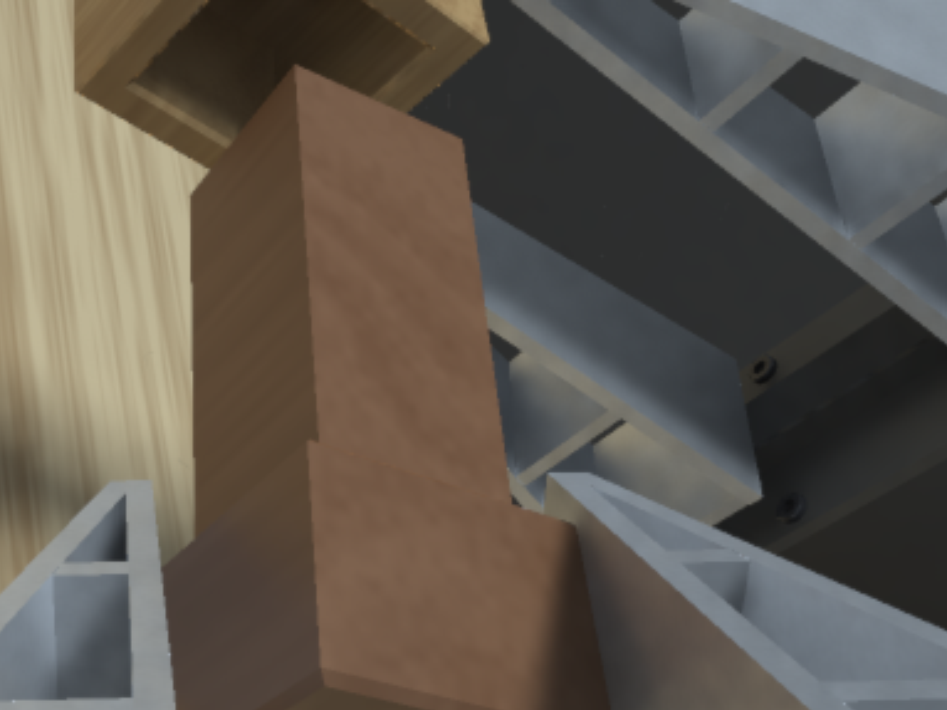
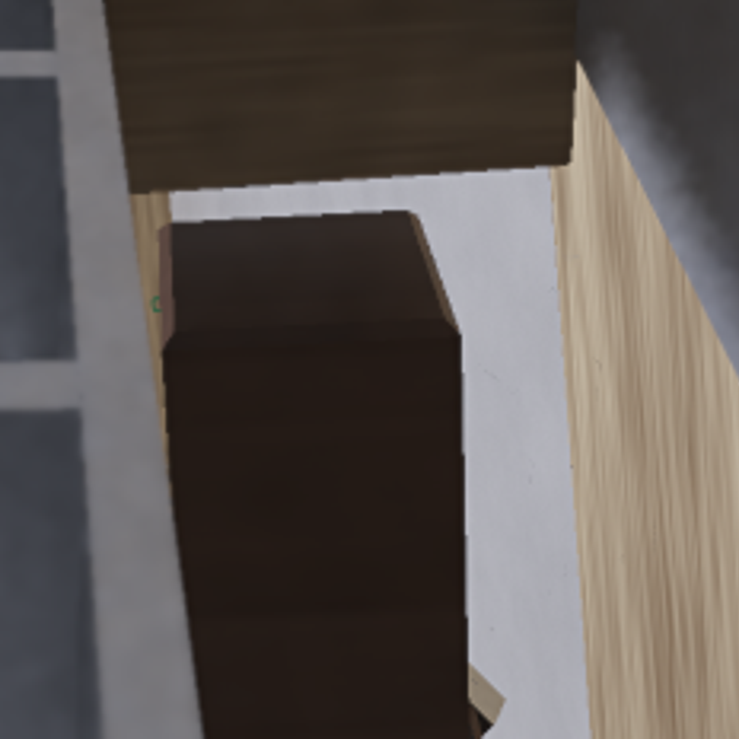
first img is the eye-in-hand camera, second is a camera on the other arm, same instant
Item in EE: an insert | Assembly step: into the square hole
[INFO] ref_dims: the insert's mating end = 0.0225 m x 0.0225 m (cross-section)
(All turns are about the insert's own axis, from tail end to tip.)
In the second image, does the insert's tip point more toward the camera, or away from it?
toward
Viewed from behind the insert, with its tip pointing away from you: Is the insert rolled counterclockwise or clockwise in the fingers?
clockwise
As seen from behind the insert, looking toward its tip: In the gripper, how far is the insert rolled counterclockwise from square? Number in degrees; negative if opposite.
-28
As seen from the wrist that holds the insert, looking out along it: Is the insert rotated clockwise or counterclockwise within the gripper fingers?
clockwise
